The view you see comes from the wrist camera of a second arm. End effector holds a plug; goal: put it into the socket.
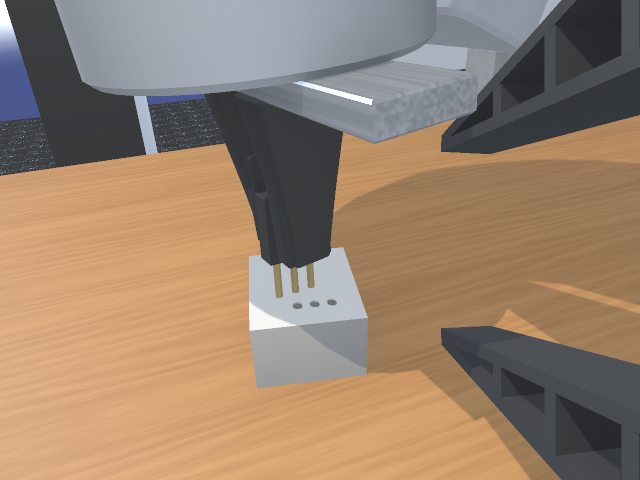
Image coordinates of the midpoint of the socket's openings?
[315, 303]
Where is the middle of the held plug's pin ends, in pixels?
[295, 291]
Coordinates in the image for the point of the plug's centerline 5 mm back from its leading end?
[294, 275]
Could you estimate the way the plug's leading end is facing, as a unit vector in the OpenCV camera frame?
[0.05, 0.93, 0.37]
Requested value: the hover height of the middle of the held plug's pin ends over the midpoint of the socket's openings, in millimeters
6
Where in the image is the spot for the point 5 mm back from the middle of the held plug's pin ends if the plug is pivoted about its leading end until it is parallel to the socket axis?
[294, 276]
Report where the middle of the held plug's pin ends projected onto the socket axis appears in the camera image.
[314, 287]
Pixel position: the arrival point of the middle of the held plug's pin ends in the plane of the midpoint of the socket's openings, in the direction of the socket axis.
[296, 307]
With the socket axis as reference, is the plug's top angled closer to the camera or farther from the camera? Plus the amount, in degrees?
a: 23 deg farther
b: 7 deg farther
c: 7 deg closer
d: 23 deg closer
b
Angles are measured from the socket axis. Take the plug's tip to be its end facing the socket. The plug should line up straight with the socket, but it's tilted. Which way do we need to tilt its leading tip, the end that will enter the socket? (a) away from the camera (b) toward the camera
a
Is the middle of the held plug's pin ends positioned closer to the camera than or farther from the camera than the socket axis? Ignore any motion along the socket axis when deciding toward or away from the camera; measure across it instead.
closer
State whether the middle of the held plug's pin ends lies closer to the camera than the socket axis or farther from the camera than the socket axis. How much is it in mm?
2 mm closer
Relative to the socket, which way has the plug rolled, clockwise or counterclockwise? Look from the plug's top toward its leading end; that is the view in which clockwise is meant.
counterclockwise
